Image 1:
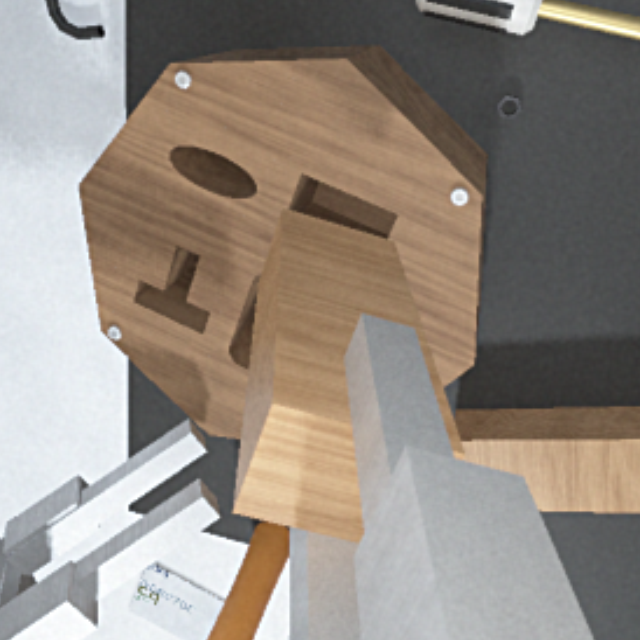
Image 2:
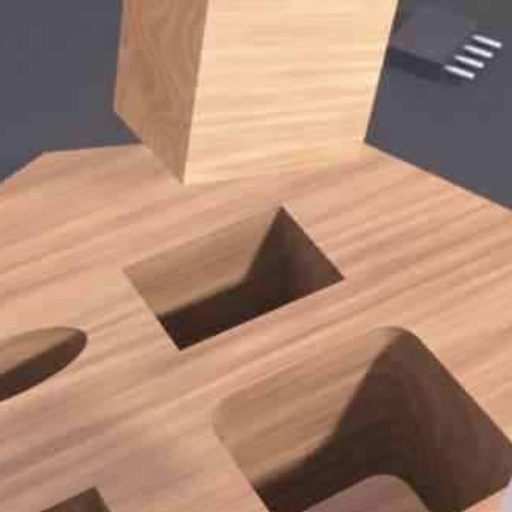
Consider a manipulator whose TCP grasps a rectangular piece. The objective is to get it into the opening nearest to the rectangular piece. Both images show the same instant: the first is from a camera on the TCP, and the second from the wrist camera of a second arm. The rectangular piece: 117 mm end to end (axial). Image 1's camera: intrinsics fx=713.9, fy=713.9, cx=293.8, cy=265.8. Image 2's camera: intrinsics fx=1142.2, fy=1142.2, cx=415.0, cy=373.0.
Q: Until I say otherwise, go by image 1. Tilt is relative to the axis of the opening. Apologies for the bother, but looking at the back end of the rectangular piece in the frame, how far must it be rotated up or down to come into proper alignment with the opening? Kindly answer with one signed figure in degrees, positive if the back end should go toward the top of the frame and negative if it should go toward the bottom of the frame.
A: +3°
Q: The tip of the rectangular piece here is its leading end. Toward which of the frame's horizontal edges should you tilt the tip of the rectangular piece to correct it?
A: Toward the bottom edge
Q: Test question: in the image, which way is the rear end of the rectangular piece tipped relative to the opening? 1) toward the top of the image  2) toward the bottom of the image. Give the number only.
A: 2
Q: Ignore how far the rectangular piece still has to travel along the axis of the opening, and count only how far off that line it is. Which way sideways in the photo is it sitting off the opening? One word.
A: right
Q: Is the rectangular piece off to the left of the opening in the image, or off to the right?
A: It's off to the right.
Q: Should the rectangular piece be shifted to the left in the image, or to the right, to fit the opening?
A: It should be shifted to the left.
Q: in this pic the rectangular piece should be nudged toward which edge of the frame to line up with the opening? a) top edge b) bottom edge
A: a
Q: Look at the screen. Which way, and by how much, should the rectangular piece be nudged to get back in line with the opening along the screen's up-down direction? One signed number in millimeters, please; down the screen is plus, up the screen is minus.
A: -1.2 mm
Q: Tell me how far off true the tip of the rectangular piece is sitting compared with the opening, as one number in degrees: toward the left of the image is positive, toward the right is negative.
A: 16°
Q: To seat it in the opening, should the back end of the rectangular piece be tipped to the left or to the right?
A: left
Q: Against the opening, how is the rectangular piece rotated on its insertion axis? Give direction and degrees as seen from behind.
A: Anticlockwise 2°
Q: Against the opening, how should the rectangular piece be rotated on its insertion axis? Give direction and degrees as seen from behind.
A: Clockwise 2°
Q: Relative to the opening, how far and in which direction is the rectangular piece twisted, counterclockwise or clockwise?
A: It's twisted 2° counterclockwise.
